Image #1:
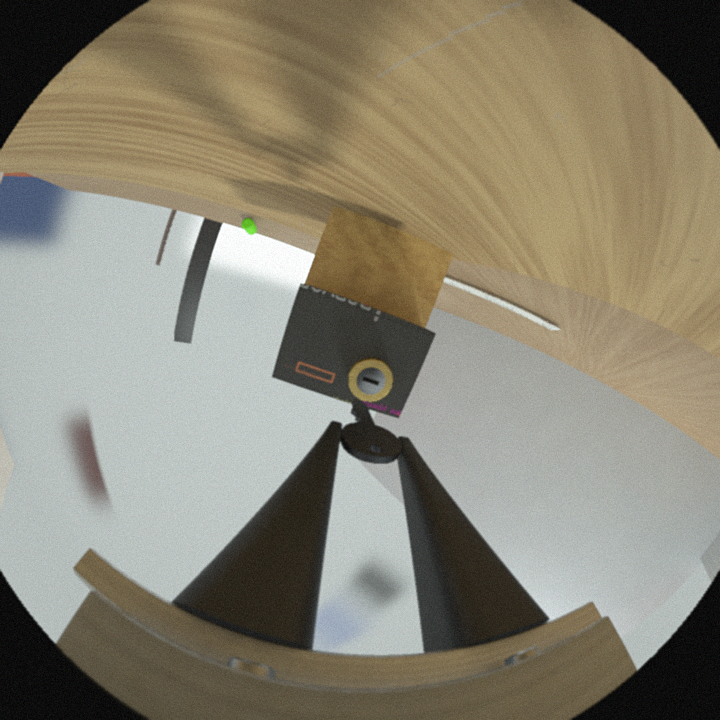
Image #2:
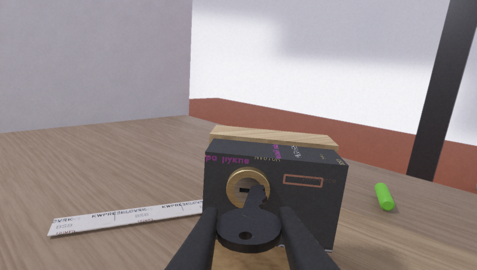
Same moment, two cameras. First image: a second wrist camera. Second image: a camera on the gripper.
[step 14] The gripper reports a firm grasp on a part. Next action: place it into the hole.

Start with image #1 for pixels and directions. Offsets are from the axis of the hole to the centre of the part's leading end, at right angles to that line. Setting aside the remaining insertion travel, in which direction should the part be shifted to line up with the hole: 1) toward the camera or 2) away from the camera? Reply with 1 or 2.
1
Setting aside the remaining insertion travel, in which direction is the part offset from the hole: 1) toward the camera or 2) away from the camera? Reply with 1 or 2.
2
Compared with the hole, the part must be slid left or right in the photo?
Right
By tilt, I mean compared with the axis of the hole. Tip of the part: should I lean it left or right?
Right.
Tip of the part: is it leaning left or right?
Left.
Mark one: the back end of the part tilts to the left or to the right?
right
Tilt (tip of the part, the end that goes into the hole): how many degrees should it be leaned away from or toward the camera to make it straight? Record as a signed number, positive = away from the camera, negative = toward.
3°
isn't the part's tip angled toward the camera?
yes
